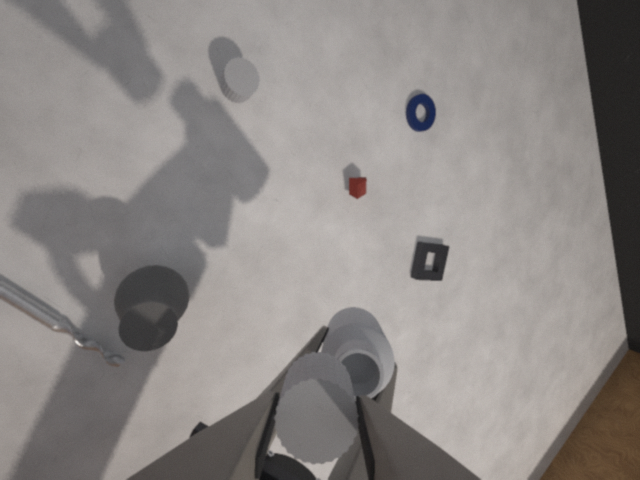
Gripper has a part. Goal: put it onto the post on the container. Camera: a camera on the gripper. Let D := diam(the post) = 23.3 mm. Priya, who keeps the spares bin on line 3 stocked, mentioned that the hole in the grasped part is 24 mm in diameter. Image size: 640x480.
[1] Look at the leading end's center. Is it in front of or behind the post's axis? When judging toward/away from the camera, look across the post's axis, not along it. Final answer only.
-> behind
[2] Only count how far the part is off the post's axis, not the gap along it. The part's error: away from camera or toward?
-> Away from the camera.
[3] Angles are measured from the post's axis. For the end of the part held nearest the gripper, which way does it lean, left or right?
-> right
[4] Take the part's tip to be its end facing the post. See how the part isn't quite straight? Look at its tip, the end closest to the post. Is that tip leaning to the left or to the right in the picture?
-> Left
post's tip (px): (358, 374)
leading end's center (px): (317, 385)
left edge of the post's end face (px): (333, 372)
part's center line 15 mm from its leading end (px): (317, 403)
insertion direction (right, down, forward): [0.08, 0.06, 0.99]
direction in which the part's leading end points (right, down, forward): [0.01, 0.04, 1.00]
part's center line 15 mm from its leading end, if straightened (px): (314, 402)
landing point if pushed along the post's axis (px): (319, 375)
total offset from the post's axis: 17.6 mm
